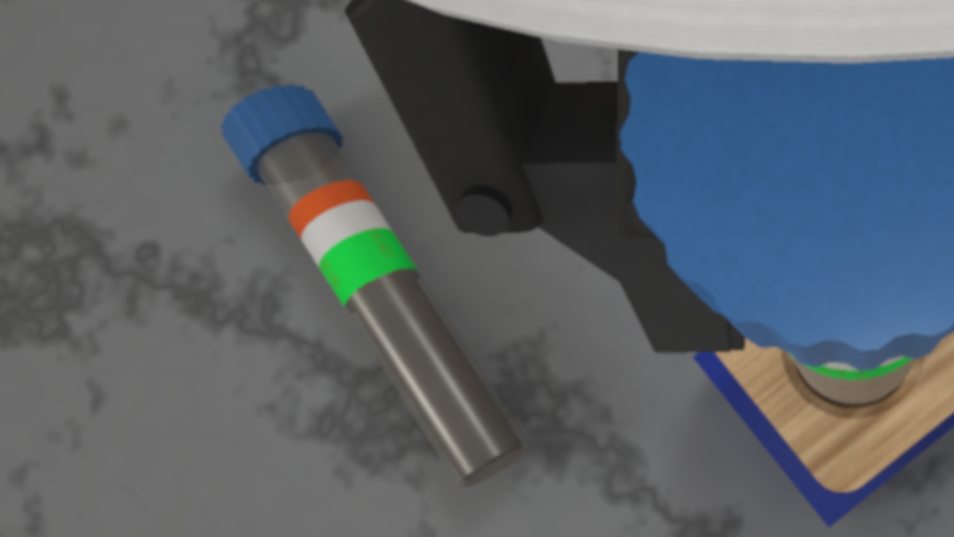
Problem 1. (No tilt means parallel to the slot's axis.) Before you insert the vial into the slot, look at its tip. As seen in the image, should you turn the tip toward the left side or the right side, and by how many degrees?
The left side, 2 degrees
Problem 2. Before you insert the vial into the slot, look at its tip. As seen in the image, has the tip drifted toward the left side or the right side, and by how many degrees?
The right side, 2 degrees
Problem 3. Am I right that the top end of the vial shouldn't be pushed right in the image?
No
